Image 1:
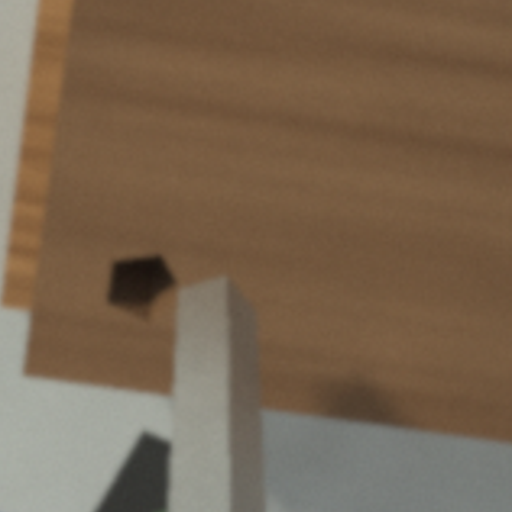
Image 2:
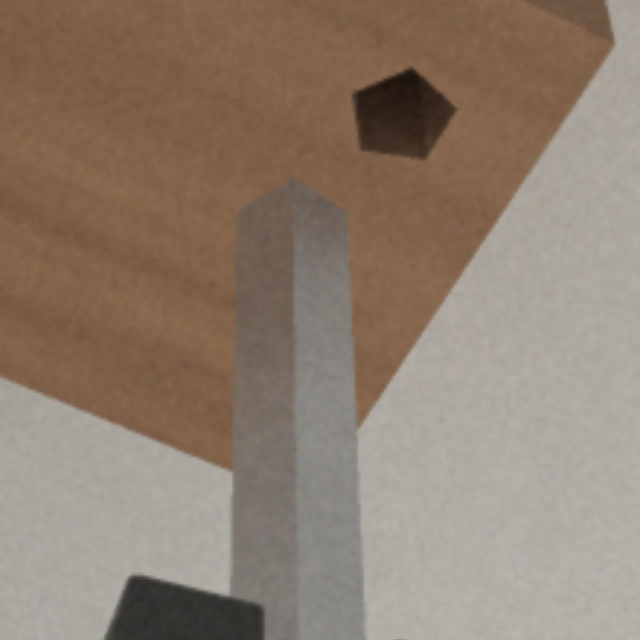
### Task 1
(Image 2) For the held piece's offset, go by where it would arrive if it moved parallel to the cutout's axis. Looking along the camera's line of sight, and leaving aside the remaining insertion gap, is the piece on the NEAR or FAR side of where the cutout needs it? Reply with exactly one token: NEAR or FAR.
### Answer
FAR
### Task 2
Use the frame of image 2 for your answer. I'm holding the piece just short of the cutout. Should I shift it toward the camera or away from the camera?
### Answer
I should shift it toward the camera.
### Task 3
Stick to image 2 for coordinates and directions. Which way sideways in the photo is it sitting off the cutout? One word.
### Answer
left
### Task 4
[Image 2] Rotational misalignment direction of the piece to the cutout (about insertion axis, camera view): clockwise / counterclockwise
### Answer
counterclockwise
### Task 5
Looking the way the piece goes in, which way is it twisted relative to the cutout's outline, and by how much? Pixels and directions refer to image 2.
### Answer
Counterclockwise, 9.2°
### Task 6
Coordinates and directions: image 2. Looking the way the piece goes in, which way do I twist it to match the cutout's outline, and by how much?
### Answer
Clockwise, 9.2°
